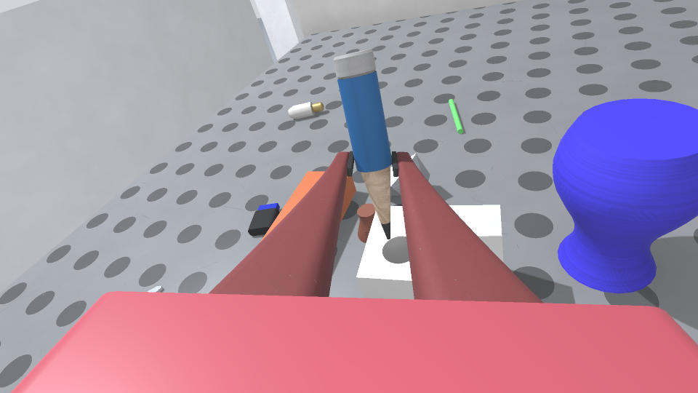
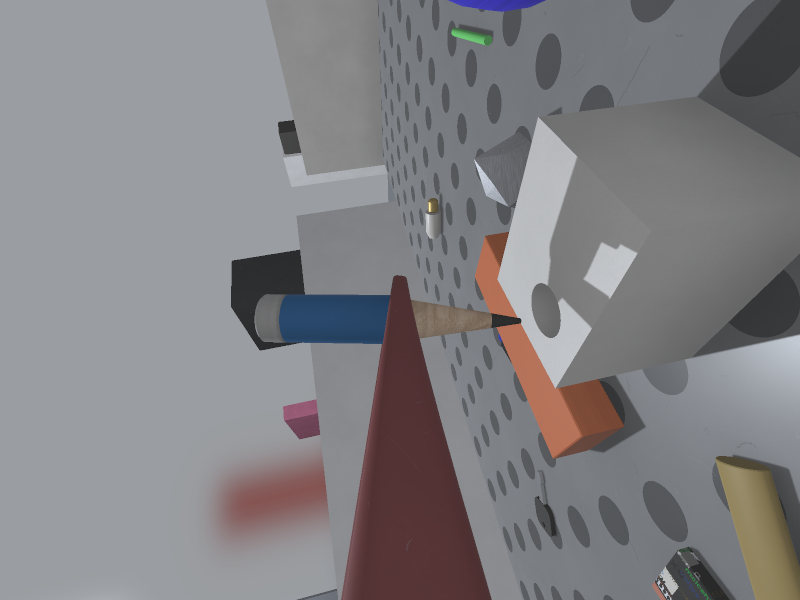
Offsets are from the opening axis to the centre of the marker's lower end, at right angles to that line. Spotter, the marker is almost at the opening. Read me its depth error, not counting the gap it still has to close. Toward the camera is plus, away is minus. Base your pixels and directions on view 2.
-4.5 mm
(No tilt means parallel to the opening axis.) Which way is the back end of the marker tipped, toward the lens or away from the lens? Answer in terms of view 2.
Away from the lens
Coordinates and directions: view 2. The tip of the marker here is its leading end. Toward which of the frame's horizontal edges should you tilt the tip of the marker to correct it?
Toward the top edge
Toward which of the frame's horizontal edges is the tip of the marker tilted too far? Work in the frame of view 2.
Toward the bottom edge
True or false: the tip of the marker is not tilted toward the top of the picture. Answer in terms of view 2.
True
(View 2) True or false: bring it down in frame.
False
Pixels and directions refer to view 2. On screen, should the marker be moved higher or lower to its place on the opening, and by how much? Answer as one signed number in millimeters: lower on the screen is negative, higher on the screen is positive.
+1.8 mm
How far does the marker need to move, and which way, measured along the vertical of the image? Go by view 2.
1.8 mm toward the top
